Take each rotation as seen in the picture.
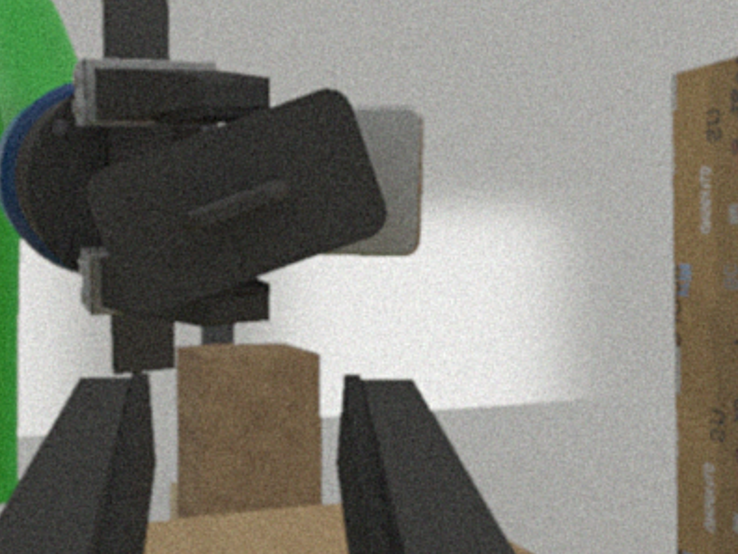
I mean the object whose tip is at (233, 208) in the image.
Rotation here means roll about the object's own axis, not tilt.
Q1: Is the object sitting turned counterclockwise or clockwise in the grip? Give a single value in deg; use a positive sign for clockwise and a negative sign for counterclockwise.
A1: -19
